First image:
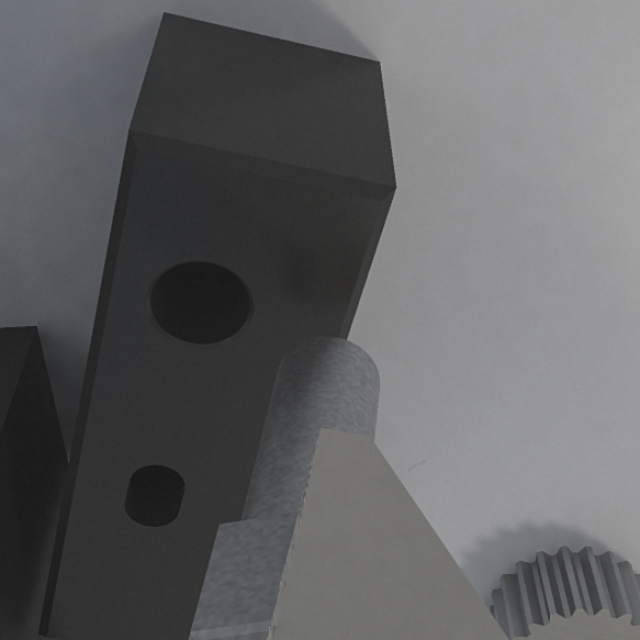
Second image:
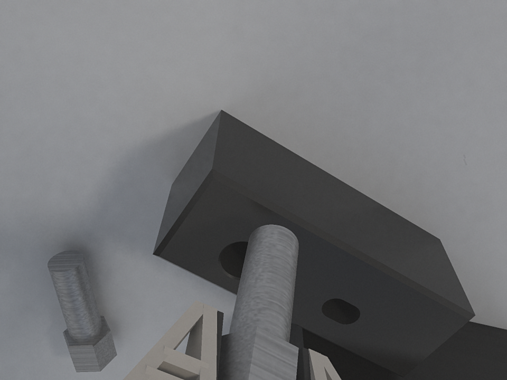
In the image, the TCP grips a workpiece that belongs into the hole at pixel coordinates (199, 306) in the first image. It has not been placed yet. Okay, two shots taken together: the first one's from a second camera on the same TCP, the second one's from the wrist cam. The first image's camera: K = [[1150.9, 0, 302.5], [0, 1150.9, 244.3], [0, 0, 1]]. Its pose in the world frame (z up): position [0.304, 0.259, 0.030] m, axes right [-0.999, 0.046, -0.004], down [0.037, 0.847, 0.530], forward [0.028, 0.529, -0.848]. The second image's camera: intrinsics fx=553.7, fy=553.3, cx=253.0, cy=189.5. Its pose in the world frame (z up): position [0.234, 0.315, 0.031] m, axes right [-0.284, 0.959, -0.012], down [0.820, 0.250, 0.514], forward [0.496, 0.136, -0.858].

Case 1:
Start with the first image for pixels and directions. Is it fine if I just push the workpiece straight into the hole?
No. Swing the workpiece's rear end 7 deg right and 5 deg to the far side, pivoting on its leading end. Shift the workpiece 15 mm left and 2 mm to the near side. Then push it straight in.
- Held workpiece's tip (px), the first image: (328, 380)
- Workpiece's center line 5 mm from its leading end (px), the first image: (324, 406)
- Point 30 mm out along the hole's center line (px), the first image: (174, 488)
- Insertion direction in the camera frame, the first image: [0.00, -0.53, 0.85]
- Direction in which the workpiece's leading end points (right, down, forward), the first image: [0.12, -0.45, 0.89]
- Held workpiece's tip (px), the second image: (273, 244)
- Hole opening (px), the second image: (243, 261)
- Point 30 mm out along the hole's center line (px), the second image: (238, 351)
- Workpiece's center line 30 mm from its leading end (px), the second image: (256, 351)
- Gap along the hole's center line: 11 mm
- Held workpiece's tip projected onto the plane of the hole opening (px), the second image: (272, 218)
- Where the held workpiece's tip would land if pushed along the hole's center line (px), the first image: (327, 324)
